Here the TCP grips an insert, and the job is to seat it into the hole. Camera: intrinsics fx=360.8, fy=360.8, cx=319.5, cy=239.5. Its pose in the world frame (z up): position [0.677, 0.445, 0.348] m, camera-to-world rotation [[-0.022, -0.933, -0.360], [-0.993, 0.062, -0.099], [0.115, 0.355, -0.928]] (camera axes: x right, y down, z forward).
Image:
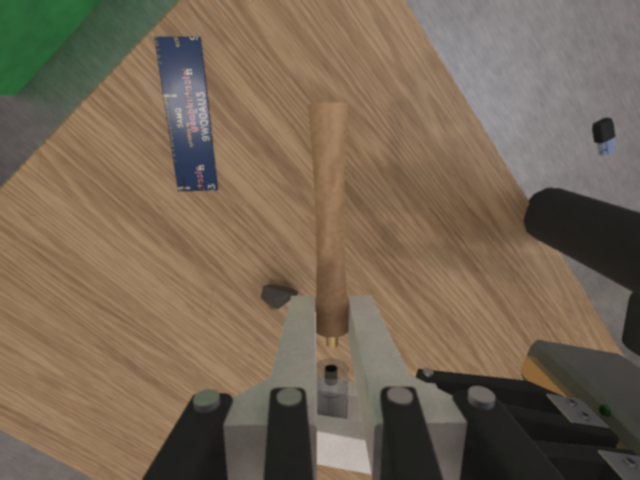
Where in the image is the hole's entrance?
(331, 368)

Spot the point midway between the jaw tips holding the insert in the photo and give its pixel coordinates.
(331, 314)

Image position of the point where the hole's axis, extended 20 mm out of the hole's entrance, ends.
(331, 317)

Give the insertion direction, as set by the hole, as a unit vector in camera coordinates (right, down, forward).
[0.00, 0.96, 0.27]

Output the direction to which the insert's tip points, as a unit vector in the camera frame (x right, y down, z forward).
[0.03, 0.97, 0.24]

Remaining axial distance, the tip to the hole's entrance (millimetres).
14.5 mm

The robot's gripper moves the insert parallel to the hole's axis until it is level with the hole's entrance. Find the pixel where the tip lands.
(331, 383)

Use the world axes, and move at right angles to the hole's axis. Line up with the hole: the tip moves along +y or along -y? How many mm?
0.9 mm -y

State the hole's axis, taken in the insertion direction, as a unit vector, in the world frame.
[-1.00, 0.03, 0.09]

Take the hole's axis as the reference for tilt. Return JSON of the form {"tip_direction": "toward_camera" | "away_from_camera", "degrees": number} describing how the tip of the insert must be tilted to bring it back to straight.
{"tip_direction": "away_from_camera", "degrees": 2}

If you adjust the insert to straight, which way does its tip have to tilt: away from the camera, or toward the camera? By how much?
Away from the camera, 2 degrees

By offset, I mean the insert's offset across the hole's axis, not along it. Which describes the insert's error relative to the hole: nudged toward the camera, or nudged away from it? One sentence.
It's nudged toward the camera.

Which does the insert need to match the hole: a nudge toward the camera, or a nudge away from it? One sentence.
It needs a nudge away from the camera.

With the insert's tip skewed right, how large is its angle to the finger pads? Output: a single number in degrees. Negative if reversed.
1

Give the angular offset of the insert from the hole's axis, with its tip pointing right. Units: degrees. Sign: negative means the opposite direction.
2

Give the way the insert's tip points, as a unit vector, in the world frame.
[-0.99, 0.01, 0.13]
